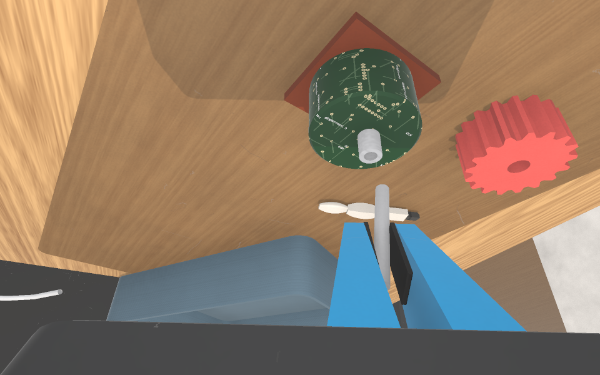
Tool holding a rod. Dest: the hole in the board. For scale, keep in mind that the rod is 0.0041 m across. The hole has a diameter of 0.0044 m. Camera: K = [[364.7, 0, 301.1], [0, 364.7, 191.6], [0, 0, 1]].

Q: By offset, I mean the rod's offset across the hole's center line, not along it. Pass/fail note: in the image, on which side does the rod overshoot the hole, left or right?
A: Right

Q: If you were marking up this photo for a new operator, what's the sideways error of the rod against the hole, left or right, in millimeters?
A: Right, 2.4 mm

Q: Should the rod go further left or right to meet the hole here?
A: left

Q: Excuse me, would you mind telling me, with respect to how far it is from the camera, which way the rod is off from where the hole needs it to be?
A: Too near the camera

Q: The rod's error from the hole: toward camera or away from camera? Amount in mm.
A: Toward camera, 1.2 mm.

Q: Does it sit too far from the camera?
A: No.

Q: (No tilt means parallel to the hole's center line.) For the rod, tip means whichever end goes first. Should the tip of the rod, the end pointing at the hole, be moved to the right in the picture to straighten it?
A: No

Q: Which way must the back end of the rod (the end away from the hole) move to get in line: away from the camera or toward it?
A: Away from the camera

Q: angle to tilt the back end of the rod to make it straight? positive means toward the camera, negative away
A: -17°
